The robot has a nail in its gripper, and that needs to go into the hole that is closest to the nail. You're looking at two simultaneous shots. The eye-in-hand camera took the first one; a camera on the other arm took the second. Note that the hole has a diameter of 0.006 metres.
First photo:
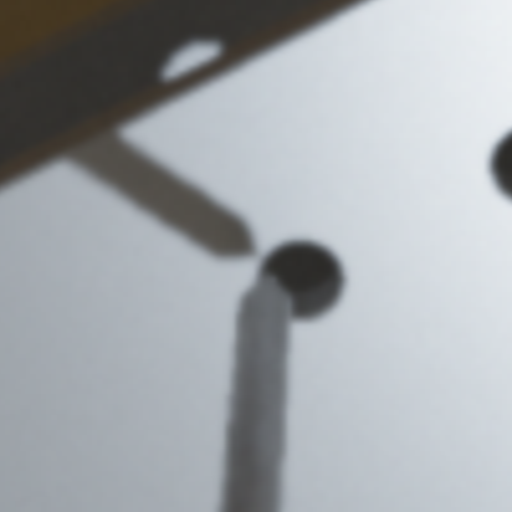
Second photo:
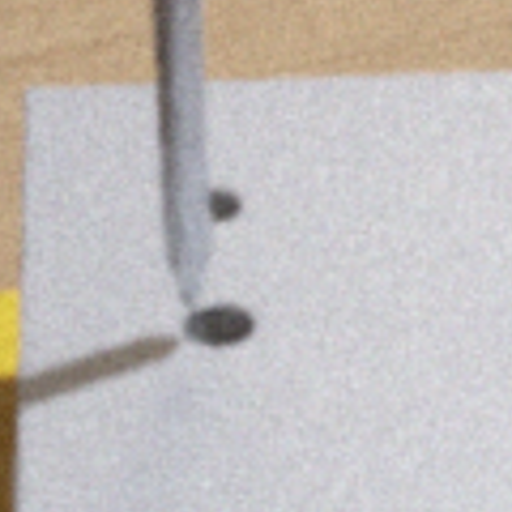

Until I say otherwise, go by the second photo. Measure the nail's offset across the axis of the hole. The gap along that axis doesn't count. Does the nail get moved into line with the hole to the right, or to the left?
right
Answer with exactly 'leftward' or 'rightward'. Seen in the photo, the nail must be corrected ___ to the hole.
rightward
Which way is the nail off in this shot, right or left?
It's off to the left.
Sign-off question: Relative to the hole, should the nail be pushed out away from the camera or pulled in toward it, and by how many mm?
Out away from the camera, 1.6 mm
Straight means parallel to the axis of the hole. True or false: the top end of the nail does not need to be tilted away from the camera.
False
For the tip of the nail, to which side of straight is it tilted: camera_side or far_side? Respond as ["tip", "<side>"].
["tip", "far_side"]
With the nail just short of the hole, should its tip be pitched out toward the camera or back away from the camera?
Out toward the camera
